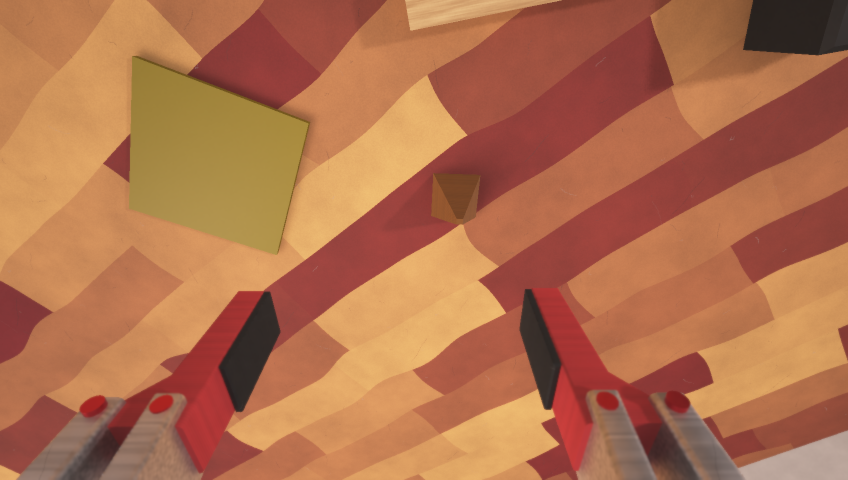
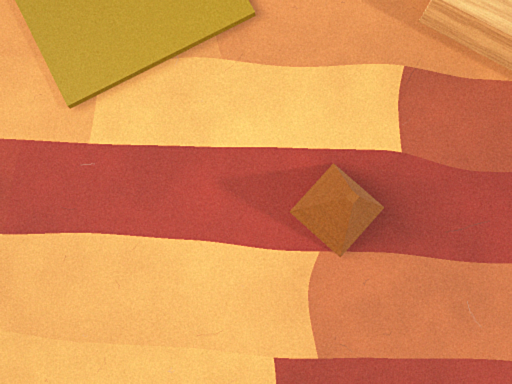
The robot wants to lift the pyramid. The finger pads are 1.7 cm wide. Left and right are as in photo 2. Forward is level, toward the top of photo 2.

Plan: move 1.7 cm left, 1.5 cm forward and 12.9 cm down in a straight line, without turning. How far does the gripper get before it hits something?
About 11.0 cm
